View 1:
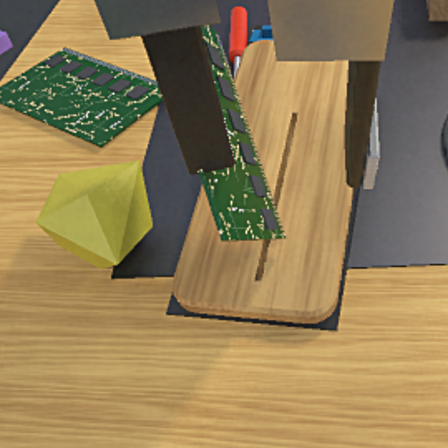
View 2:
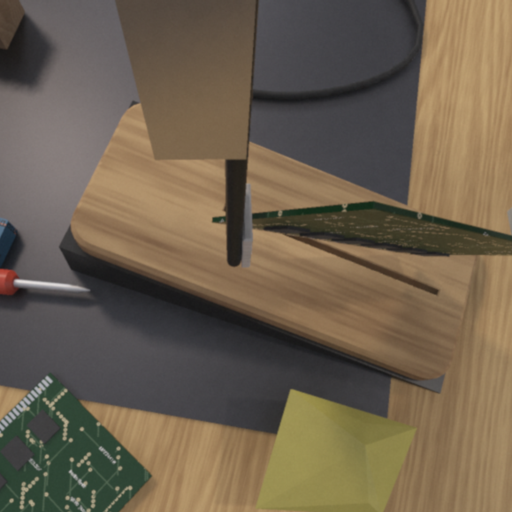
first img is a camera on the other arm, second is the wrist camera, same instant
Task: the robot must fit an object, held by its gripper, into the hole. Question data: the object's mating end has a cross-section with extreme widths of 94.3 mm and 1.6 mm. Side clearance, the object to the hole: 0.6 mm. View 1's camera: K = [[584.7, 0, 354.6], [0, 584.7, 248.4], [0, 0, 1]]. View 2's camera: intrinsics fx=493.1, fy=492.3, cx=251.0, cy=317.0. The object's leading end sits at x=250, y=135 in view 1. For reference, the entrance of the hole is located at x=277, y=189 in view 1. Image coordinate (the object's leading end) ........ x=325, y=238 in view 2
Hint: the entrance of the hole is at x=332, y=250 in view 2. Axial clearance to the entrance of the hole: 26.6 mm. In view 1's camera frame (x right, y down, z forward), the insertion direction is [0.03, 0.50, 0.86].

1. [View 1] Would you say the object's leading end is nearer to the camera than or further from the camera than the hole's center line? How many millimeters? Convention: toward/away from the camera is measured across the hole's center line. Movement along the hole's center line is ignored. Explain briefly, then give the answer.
View 1: leading end at x=250, y=135, hole at x=277, y=189
View 2: leading end at x=325, y=238, hole at x=332, y=250
Let g be the gap along the axis, d the offset away from view 1's camera, and s the offset to the right in view 1
s ≈ -5.9 mm
In view 1 it looks 25.1 mm out along the axis: 0.6 g + 0.8 d + 0.01 s = 25.1
In view 2 it looks 1.6 mm out along the axis: 0.46 g - 0.6 d + 0.66 s = 1.6
Solving: g = 26.8 mm, d = 11.4 mm
Answer: 11.4 mm further

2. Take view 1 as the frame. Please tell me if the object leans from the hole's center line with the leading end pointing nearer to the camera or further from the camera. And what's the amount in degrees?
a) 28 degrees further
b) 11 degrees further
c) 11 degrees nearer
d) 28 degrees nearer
a

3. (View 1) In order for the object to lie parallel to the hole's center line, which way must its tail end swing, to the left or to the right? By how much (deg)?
18 degrees right

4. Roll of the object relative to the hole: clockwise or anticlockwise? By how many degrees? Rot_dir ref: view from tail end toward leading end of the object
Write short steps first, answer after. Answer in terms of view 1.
Across its leading end, its midline runs from x=218, y=38 to x=283, y=233
Matched to the hole, that would run from x=254, y=30 to x=246, y=238
So it's rolled about 22° anticlockwise
Answer: 22 degrees anticlockwise
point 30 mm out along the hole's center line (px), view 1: x=267, y=146
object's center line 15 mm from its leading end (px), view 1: x=236, y=129
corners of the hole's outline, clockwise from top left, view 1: x=291, y=114, x=297, y=114, x=261, y=278, x=254, y=277
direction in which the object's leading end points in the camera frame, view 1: [0.21, -0.03, 0.98]
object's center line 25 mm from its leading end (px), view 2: x=382, y=237
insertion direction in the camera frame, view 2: [-0.15, 0.23, 0.96]
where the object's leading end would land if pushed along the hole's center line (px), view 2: x=306, y=263
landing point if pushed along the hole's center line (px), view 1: x=260, y=173

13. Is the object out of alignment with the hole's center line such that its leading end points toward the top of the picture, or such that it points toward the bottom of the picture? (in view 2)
up

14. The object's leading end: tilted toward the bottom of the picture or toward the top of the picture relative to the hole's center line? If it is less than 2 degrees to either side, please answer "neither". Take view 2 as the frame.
up
